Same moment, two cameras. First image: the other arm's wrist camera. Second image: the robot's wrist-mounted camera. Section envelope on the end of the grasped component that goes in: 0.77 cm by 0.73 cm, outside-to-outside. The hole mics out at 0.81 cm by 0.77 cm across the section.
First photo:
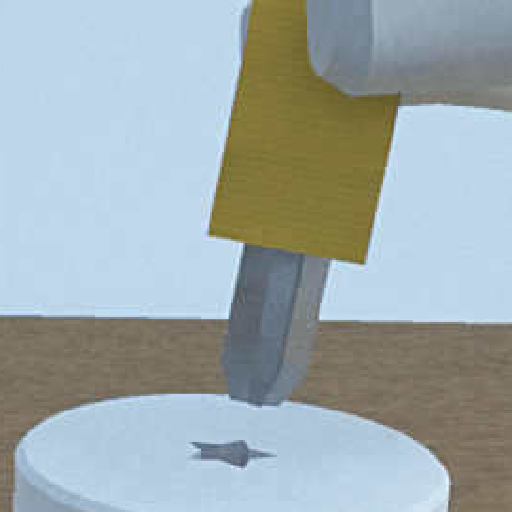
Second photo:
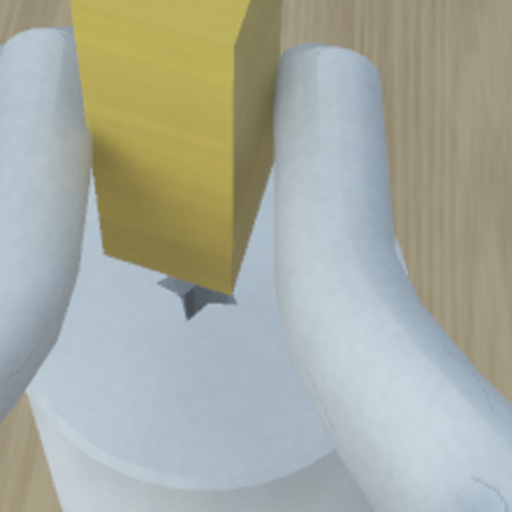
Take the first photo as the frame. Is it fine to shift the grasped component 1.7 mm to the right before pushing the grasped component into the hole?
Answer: Not yet. That move goes the wrong way. Swing the grasped component's tail end 7.2 degrees to the left and 6.1 degrees toward the viewer, pivoting on its tip. Shift the grasped component 1.7 mm to the left. Then guide it straight in.
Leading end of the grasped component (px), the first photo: [251, 401]
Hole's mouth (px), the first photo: [228, 452]
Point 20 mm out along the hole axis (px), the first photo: [244, 217]
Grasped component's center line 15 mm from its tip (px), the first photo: [288, 224]
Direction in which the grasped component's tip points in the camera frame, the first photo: [-0.18, 0.96, 0.23]
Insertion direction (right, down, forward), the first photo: [-0.05, 0.95, 0.32]
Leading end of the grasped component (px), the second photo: [193, 270]
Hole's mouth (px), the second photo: [200, 281]
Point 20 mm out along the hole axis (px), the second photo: [183, 152]
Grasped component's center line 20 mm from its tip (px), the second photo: [189, 168]
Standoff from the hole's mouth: 4.6 mm
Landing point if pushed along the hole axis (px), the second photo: [196, 298]
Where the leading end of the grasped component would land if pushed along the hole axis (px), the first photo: [247, 453]
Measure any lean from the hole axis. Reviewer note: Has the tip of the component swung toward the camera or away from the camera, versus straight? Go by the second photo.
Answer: The tip has swung 9.1° away from the camera.
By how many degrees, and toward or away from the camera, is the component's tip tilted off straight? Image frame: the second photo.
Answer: 9.1 degrees, away from the camera.
